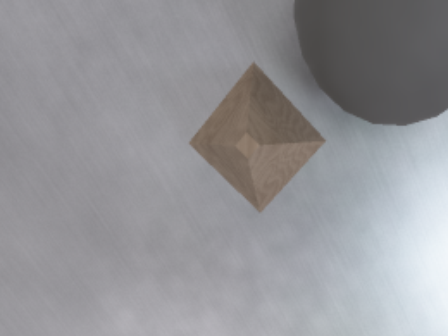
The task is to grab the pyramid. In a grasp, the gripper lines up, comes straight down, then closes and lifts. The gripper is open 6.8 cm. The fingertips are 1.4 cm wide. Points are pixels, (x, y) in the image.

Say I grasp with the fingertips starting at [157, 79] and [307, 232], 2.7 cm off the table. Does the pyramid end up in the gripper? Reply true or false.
true
